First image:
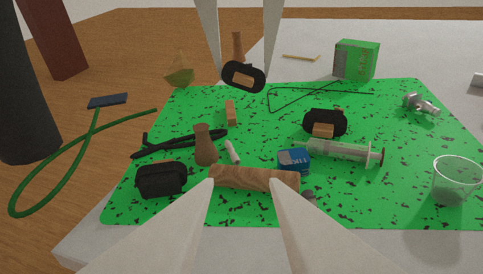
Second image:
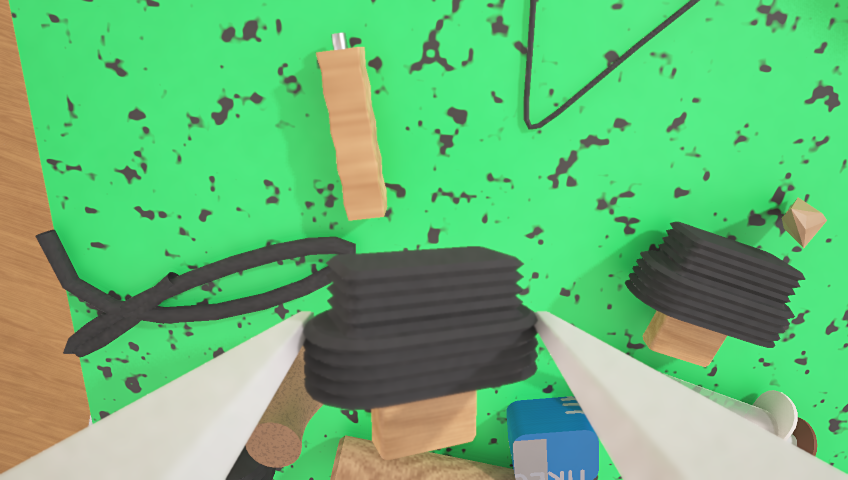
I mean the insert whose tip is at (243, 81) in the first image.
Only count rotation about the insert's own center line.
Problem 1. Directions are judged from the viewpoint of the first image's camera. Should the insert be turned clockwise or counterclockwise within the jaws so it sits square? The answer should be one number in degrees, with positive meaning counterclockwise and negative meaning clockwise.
22
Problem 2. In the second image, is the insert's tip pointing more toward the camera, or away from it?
Away
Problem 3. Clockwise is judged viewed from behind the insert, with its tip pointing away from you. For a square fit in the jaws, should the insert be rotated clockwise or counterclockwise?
Clockwise
